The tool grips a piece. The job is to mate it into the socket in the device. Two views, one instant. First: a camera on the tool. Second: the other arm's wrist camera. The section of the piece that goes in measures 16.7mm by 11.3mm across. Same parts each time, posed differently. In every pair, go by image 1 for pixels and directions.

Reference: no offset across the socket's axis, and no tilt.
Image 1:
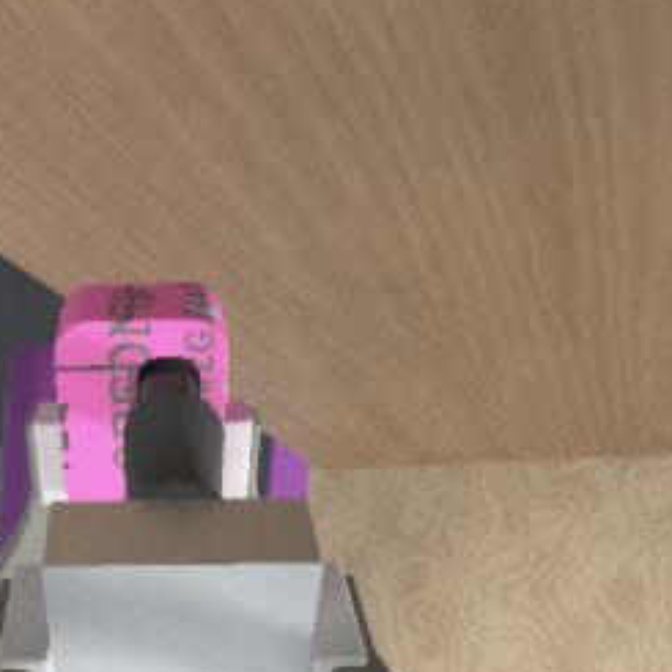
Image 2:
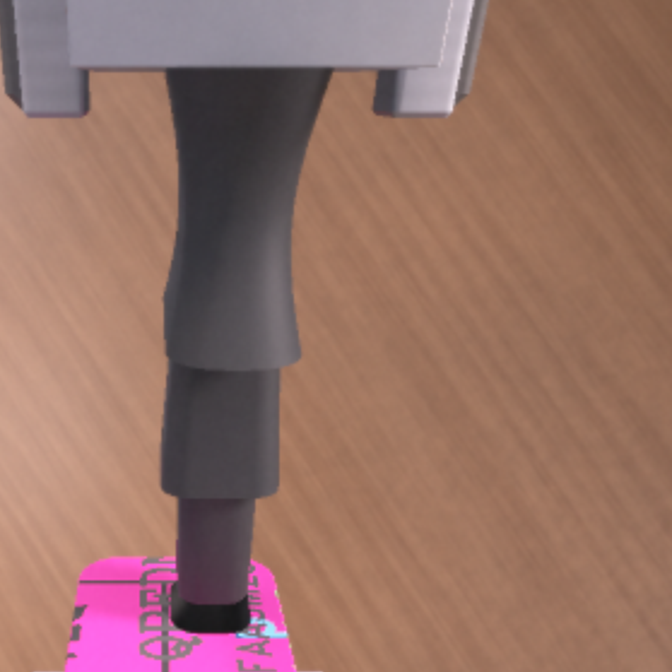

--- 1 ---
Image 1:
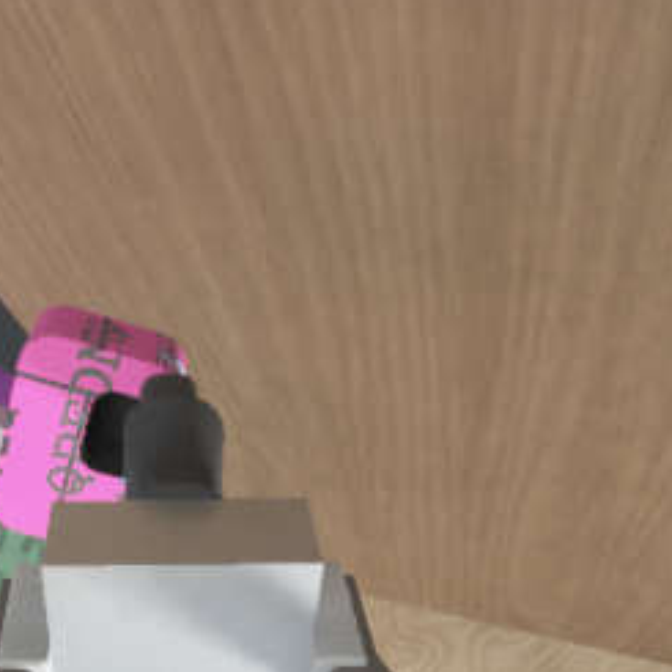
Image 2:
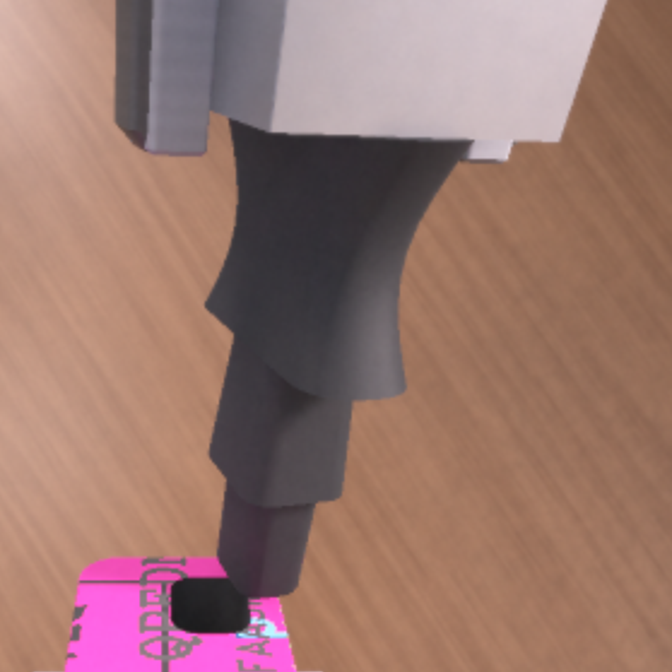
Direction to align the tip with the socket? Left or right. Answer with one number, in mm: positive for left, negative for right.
10
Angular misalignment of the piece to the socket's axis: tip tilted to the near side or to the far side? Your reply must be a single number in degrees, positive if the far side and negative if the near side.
-4.1
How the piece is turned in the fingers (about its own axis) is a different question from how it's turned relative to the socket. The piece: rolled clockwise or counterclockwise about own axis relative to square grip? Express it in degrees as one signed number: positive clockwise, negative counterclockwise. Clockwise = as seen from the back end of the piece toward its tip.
0.0
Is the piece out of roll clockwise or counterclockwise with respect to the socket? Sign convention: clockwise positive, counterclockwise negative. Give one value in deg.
-17.0
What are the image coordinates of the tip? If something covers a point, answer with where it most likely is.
[168, 410]
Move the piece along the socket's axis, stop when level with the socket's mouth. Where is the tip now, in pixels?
[168, 408]

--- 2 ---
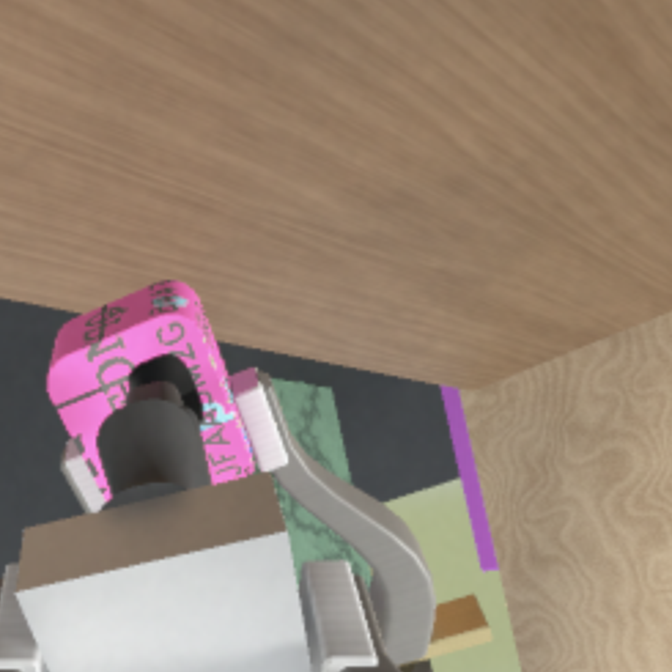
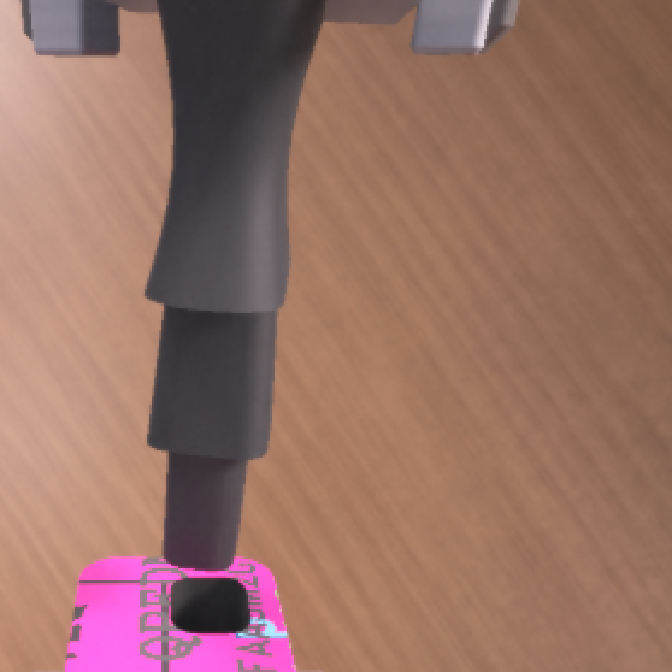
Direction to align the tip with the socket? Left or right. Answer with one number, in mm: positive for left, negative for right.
-2
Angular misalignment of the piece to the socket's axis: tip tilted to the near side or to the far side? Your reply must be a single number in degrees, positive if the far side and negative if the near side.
1.1
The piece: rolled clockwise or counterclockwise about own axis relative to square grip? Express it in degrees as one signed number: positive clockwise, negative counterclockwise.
-13.3
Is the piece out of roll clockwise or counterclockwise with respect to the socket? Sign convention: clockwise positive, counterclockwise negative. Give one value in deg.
9.2
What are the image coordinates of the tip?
[157, 419]
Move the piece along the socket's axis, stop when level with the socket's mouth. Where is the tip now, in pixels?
[157, 397]
